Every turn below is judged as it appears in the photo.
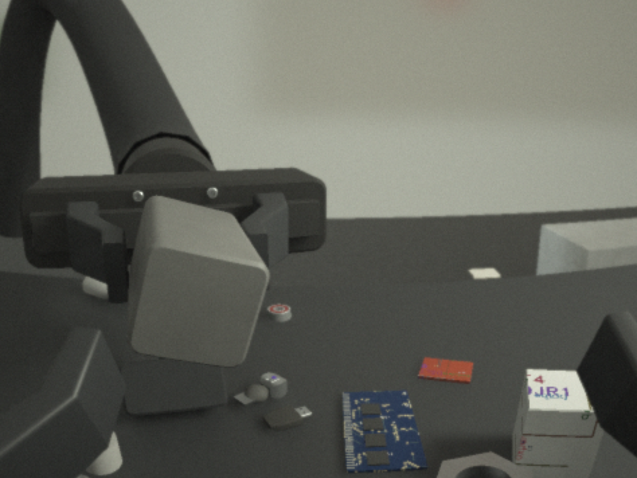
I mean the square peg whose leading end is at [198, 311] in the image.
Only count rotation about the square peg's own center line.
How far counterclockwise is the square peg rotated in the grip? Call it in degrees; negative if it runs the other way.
-17
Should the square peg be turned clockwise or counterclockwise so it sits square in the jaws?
Counterclockwise
